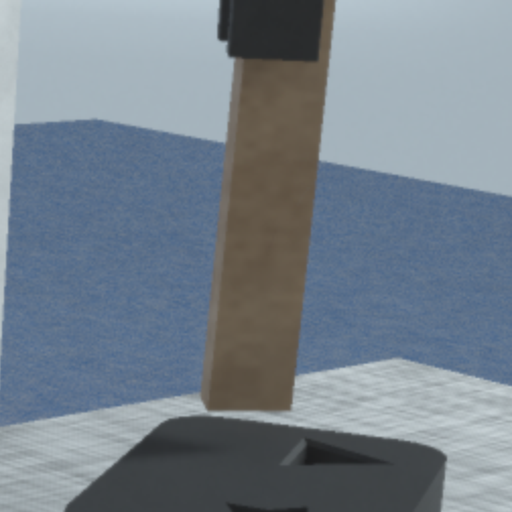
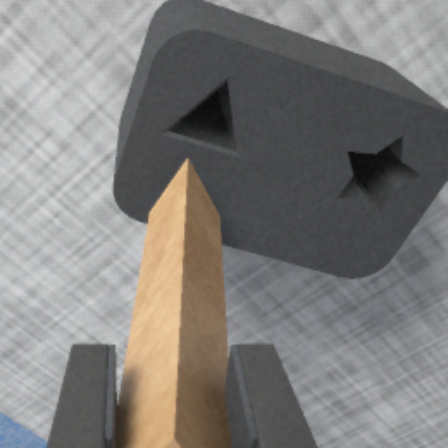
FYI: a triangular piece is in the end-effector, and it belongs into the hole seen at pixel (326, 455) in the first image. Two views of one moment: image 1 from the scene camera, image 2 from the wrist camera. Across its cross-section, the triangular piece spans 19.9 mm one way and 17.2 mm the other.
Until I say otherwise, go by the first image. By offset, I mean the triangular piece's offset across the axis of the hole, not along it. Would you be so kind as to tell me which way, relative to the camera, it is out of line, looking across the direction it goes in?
Away from the camera
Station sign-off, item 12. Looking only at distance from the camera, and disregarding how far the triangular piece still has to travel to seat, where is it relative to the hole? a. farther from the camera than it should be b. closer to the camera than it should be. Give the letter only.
a
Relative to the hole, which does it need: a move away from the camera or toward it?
toward
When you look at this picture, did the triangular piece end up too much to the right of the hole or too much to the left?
left
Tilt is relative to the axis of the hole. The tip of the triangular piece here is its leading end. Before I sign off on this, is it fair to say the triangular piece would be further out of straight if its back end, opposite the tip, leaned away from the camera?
Yes
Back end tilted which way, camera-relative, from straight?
Away from the camera.
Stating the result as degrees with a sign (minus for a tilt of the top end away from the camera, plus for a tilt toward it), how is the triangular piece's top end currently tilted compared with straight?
-5.2°
